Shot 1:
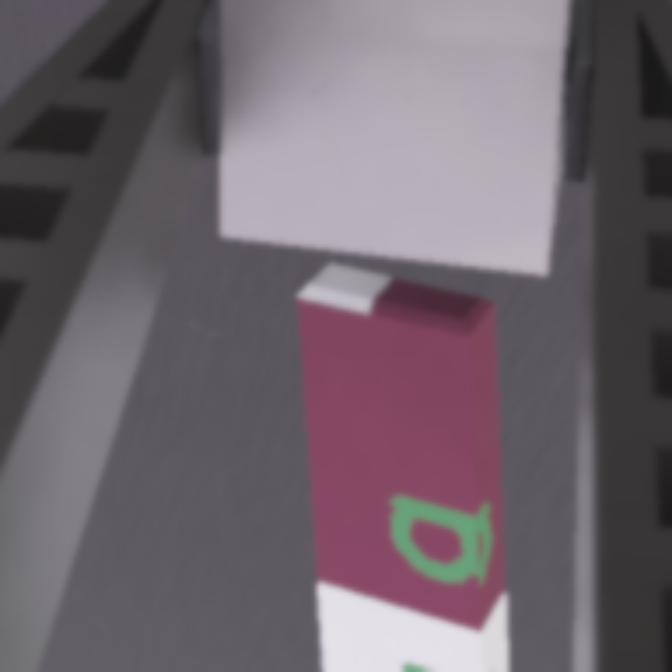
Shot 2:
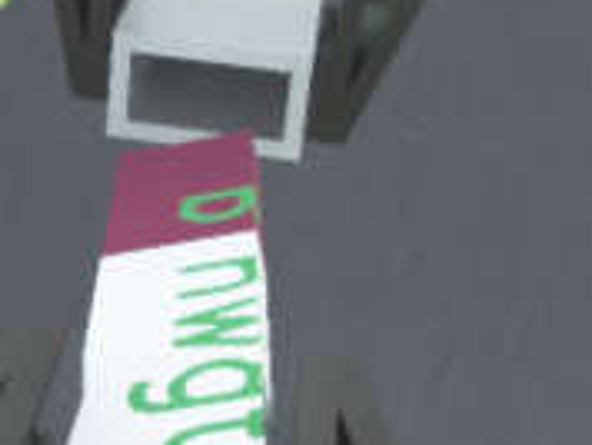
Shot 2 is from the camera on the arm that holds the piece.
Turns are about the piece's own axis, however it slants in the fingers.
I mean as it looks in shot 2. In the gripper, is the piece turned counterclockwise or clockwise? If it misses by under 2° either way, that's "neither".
Counterclockwise
